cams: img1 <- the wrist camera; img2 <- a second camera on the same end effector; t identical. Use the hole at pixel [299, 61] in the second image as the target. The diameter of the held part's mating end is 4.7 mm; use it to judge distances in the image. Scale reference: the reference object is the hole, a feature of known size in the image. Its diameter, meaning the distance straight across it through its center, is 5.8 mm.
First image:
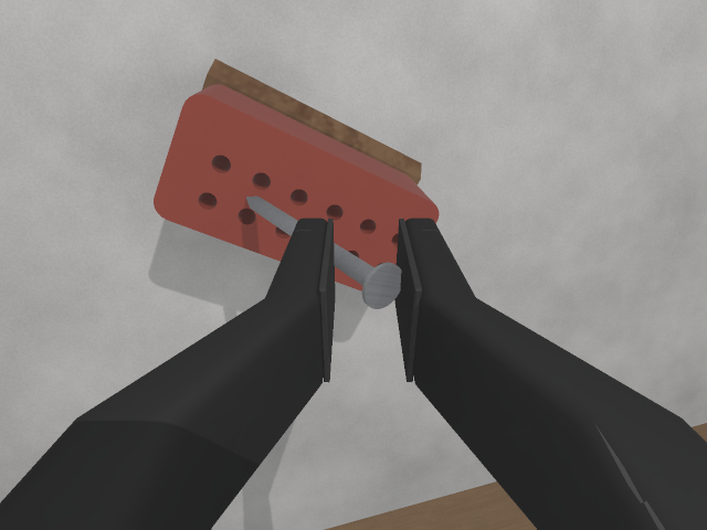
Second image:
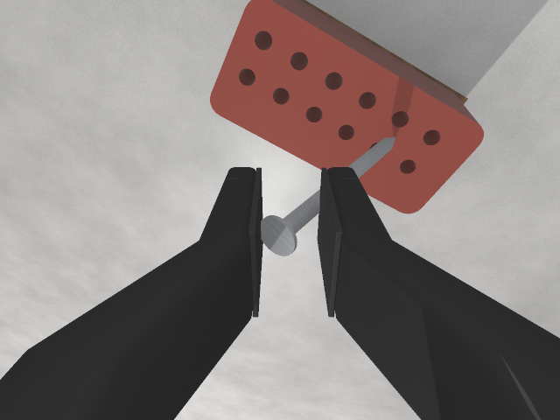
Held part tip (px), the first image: (247, 197)
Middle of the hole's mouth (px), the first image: (351, 257)
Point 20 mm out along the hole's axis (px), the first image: (359, 284)
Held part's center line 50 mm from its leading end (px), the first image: (329, 251)
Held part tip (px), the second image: (394, 137)
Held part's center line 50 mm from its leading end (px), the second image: (322, 198)
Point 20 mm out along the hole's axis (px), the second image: (292, 76)
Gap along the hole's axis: 0.3 mm
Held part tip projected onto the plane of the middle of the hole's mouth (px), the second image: (394, 137)
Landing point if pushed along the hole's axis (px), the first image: (247, 197)
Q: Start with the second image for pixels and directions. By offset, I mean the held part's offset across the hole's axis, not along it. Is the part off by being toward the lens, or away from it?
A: Away from the lens, 28.7 mm.
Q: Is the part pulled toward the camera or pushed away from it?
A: pushed
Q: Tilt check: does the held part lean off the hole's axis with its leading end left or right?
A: Right
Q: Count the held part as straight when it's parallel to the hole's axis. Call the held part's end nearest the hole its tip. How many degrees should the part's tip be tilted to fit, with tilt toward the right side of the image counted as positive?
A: -27.5°
